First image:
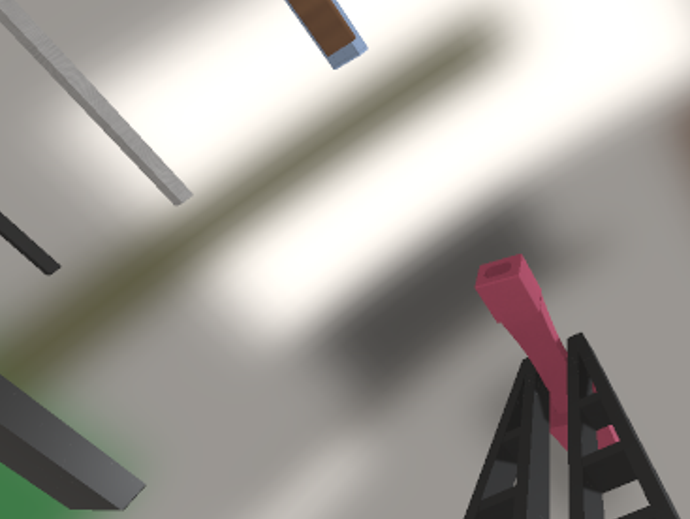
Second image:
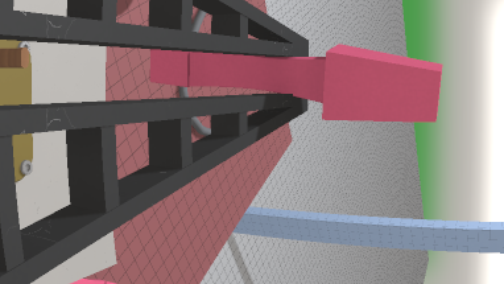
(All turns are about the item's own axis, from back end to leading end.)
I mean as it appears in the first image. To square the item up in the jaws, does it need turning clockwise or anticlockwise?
Anticlockwise
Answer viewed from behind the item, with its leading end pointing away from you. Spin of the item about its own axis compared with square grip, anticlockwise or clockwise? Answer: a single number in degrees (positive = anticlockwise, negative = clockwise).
+10
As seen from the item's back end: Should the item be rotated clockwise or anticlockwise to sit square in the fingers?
Clockwise
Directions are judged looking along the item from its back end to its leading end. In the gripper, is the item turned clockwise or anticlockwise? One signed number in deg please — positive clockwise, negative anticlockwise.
-10
